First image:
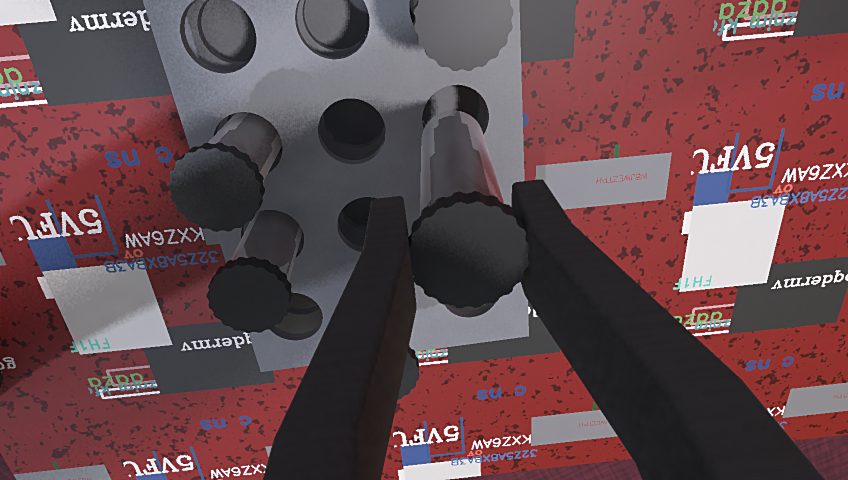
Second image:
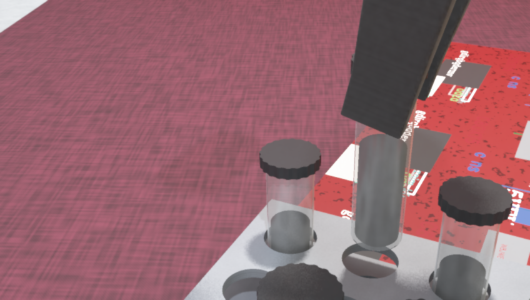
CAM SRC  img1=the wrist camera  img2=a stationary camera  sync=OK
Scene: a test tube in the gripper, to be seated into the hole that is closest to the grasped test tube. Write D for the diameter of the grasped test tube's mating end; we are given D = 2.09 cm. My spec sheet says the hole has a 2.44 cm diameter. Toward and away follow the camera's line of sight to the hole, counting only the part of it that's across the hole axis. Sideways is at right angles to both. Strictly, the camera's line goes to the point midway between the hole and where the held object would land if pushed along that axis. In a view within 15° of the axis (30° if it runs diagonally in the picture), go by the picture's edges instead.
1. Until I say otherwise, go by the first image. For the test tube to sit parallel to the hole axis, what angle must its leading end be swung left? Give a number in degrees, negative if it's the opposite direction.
4
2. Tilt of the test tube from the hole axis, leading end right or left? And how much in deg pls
4 degrees right
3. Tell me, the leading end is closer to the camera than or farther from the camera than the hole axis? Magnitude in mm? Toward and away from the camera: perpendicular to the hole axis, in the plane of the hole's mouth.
1.5 mm farther
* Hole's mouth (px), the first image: [455, 118]
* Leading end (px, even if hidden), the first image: [452, 140]
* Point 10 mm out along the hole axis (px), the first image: [459, 126]
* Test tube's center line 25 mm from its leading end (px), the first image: [455, 166]
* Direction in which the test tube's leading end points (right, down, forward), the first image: [0.00, -0.47, 0.88]
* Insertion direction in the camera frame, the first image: [-0.07, -0.45, 0.89]
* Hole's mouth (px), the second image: [370, 259]
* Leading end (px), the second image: [376, 235]
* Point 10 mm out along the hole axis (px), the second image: [371, 241]
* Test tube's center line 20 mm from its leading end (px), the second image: [379, 196]
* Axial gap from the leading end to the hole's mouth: 16.1 mm
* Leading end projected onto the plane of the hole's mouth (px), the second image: [373, 265]
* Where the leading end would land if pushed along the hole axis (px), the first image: [447, 127]
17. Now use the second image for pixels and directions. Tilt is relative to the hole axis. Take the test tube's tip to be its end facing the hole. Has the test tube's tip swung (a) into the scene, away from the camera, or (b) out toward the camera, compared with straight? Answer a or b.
a
